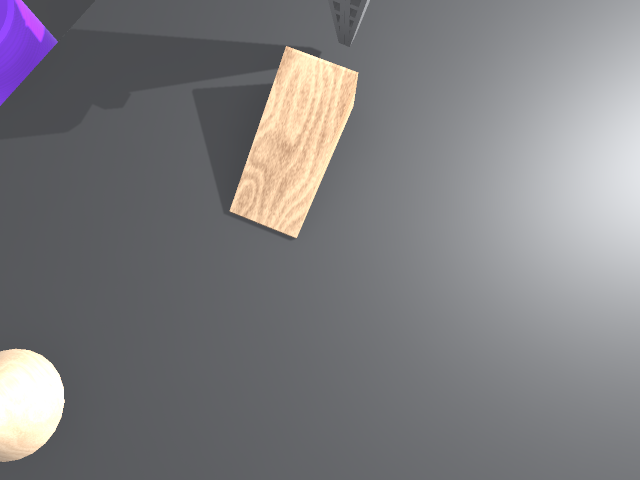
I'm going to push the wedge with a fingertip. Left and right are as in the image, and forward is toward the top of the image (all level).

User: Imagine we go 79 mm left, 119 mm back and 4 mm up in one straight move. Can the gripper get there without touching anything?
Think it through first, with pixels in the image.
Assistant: Path of the gripper's tip: (346, 39) to (232, 193)
Height above the table: 18 mm to 21 mm
After 31 mm, a finger hits the wedge at (328, 62).
Answer: No.
